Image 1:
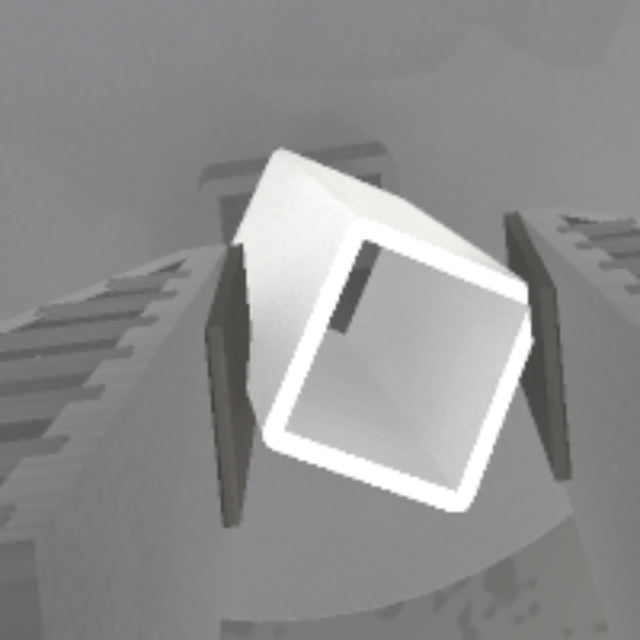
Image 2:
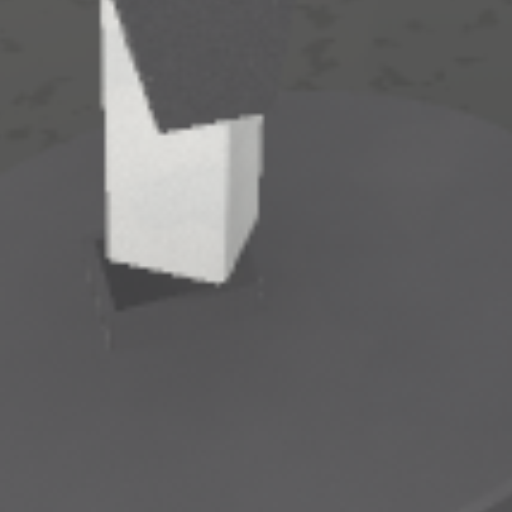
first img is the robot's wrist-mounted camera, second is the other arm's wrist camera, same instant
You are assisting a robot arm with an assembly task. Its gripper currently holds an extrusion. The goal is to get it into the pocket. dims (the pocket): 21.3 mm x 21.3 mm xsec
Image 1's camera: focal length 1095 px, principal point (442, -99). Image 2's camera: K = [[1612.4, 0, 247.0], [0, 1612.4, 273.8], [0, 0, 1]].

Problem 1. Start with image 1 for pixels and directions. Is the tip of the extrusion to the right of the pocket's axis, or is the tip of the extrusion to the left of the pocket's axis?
Right
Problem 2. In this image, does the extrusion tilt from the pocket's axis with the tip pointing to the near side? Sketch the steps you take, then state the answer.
Tip at (313, 248)
30 mm back along its center line: (365, 311)
If it were straight, that would be at (343, 362)
The difference has a component of 39.9 px to the near side
At about 9.24 px/mm, that's 39.9 / 9.24 = 4.3 mm
Its back end leans asin(4.3 / 30) = 8° that way, so its tip points to the far side
Answer: No
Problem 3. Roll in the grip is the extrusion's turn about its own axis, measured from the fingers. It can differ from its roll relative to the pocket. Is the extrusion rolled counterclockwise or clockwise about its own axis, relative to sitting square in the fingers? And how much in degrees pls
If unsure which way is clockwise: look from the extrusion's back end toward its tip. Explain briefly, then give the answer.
Across its tip, its midline runs from (281, 324) to (345, 174)
Square in the fingers, that would run from (320, 327) to (307, 169)
So it's rolled about 30° clockwise
Answer: Clockwise, 30 deg
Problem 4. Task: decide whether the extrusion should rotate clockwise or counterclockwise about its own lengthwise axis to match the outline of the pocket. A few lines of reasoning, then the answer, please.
Across its tip, its midline runs from (281, 324) to (345, 174)
Matched to the pocket, that would run from (322, 327) to (305, 170)
So it's rolled about 31° clockwise
Answer: Counterclockwise
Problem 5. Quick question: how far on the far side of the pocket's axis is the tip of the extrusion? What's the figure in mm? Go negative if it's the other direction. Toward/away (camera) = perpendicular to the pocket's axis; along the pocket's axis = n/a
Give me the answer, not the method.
-3.4
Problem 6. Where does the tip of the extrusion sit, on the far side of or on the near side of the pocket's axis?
Near side
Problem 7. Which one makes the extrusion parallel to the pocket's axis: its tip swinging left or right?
Right
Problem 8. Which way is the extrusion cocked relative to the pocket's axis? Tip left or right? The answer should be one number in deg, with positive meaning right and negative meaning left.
-6
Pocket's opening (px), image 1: (307, 262)
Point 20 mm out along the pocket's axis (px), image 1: (324, 332)
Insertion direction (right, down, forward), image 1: [-0.22, -0.08, 0.97]
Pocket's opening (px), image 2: (167, 258)
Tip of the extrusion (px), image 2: (184, 235)
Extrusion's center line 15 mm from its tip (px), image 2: (185, 161)
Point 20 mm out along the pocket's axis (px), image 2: (145, 157)
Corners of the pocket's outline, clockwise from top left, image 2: (94, 240), (214, 208), (244, 277), (116, 311)
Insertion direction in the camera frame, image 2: [0.14, 0.79, 0.59]
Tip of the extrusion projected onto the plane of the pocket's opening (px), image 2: (188, 255)
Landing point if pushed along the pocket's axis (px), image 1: (310, 236)
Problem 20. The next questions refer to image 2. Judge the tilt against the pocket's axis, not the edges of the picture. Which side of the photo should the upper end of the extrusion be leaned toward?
The left.
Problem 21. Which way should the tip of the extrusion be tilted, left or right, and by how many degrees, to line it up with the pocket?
Right, 10 degrees
